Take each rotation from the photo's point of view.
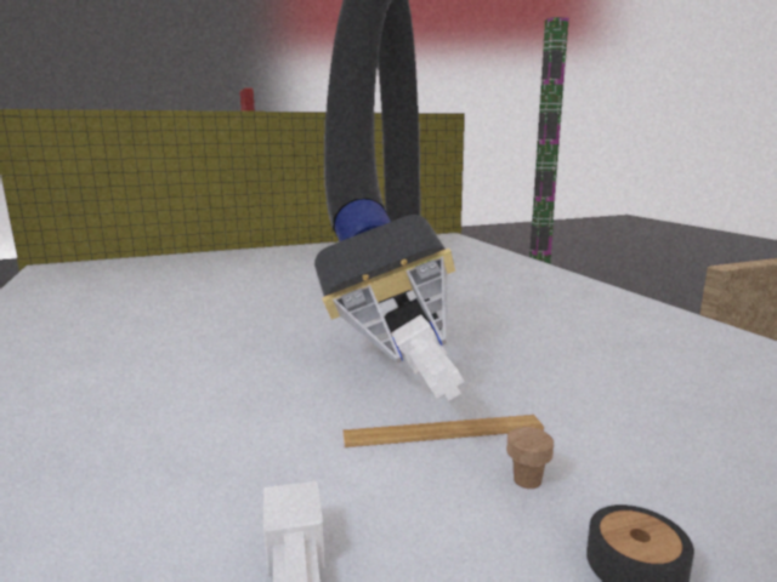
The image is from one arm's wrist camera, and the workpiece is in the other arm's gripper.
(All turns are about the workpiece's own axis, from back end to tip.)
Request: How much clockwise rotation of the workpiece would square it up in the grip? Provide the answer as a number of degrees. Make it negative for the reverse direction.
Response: 10
